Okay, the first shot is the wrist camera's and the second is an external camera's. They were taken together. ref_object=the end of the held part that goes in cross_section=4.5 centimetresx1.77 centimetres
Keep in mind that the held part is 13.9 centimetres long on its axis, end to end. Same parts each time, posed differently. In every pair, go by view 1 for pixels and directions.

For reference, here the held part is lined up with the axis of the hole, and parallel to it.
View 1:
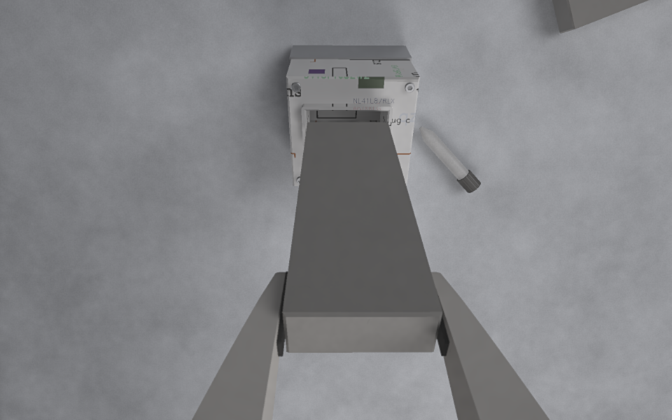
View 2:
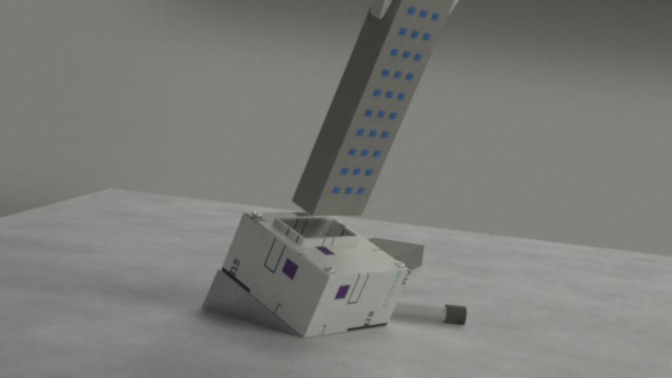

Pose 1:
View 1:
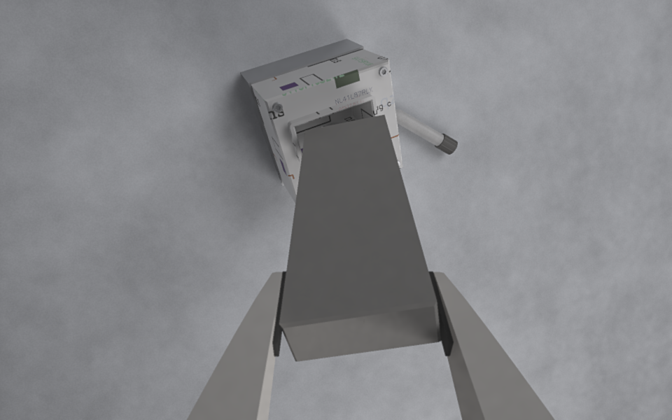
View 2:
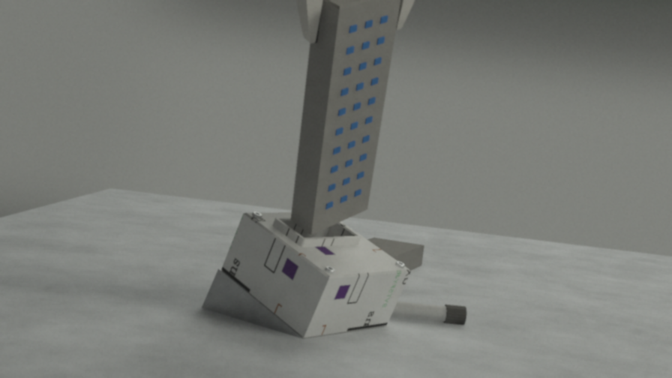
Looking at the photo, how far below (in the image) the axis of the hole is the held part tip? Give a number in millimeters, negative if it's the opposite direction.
1

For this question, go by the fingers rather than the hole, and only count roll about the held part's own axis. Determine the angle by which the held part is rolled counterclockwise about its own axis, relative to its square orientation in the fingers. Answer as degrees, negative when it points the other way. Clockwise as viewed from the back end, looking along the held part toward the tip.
12

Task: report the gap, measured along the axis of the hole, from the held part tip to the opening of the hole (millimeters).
8 mm
